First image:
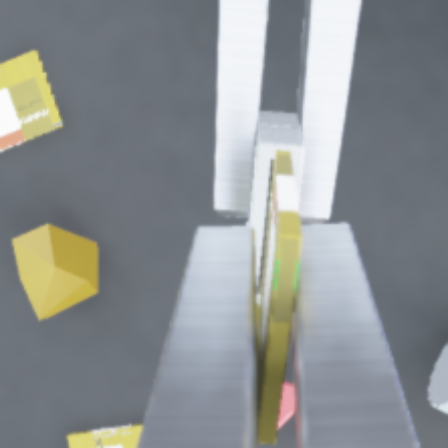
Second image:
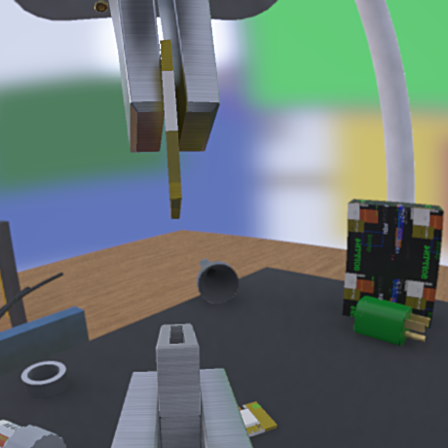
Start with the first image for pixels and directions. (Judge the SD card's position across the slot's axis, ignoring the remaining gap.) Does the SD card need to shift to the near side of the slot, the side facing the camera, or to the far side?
far
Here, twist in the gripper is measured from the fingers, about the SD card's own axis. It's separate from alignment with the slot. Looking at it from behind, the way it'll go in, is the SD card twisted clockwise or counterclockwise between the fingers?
clockwise
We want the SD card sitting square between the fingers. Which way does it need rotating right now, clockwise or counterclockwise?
It needs rotating counterclockwise, by 7°.
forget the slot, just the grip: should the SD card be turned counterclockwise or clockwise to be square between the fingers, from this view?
counterclockwise
